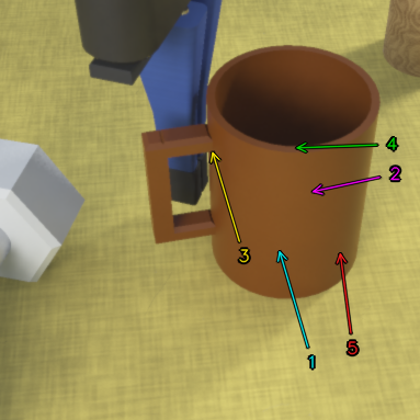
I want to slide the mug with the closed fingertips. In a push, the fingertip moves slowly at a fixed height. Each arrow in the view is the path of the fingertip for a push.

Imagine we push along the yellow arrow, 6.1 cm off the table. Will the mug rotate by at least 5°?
Yes
